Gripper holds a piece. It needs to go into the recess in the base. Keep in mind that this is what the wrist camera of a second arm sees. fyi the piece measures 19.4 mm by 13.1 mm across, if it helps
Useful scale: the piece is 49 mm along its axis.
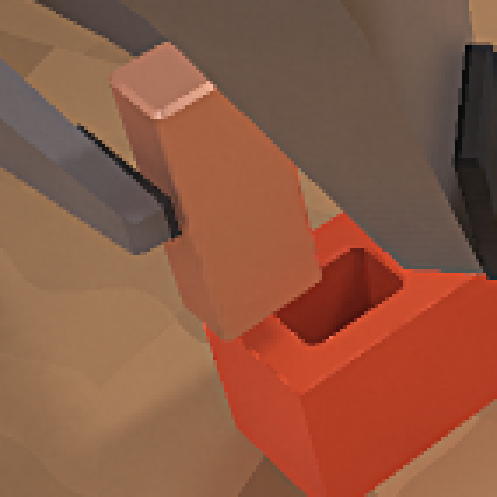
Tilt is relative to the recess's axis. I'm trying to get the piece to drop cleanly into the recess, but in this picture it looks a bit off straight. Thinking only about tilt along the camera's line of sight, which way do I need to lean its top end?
Away from the camera

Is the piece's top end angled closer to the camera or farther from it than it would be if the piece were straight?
It's angled closer to the camera.

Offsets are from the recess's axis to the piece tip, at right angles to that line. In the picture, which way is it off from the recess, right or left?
left

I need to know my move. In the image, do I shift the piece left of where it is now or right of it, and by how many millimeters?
Right of it, 12.6 mm

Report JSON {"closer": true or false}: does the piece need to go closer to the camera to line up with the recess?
{"closer": false}

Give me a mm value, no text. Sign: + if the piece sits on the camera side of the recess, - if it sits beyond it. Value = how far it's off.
6.7

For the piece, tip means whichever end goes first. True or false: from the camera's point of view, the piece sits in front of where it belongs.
True
